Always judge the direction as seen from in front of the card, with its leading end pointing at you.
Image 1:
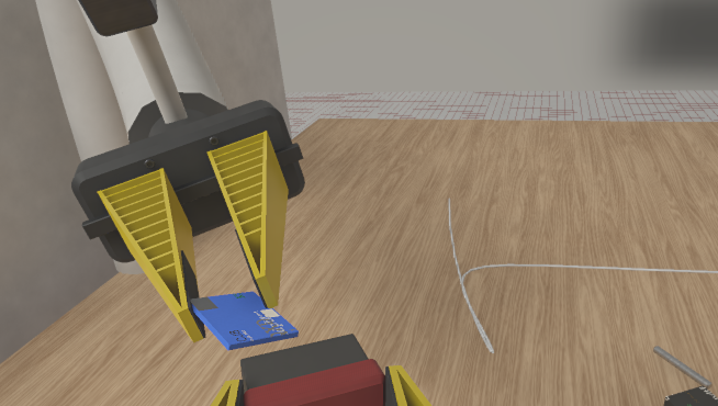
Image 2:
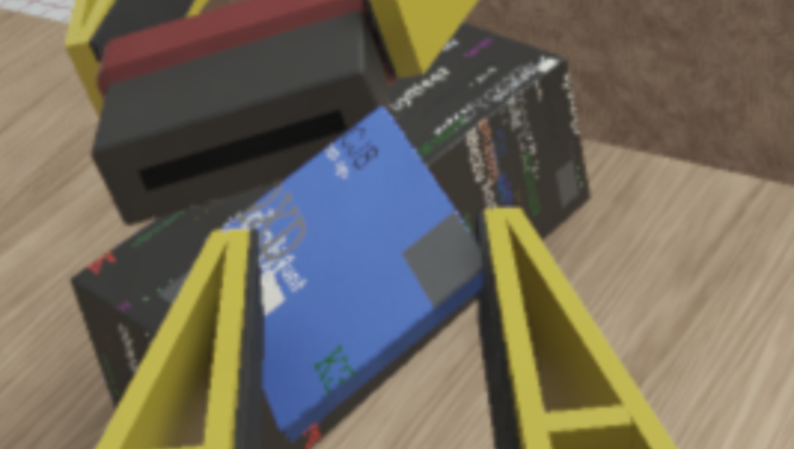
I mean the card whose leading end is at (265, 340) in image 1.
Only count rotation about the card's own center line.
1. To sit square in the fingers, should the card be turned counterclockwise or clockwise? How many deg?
29.8° counterclockwise

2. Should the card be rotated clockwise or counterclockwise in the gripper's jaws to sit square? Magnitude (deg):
29.8° counterclockwise
